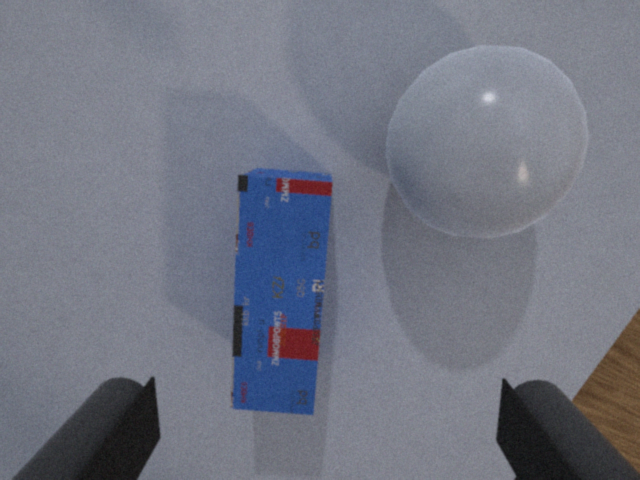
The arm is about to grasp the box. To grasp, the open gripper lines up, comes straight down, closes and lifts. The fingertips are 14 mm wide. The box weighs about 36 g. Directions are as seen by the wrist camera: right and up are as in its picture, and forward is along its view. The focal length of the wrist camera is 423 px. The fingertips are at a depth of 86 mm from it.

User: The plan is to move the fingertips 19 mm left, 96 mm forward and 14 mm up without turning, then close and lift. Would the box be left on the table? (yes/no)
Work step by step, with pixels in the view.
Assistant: Open fingertips: [198, 286] and [359, 287]
Their height above the table: 26 mm
Way in: clear.
The fingers overlap it by 19 mm from their tips.
Width at the pads: 34 mm
Once gripped, the pads press on it head-on.
Weight: about 36 g
Center of mass: [284, 284], 1 mm horizontally from the middle of where it's gripped
The pads can hold that.
Answer: no
